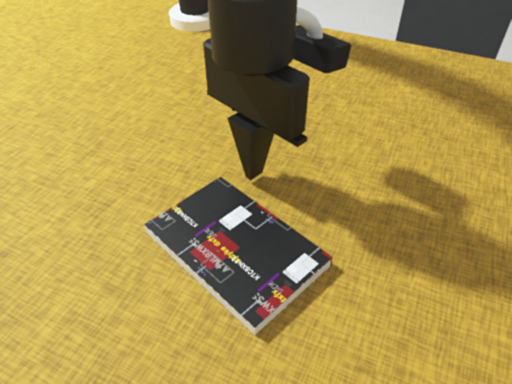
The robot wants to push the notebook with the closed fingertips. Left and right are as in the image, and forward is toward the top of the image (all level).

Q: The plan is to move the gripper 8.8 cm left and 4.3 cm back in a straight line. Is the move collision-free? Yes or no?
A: No
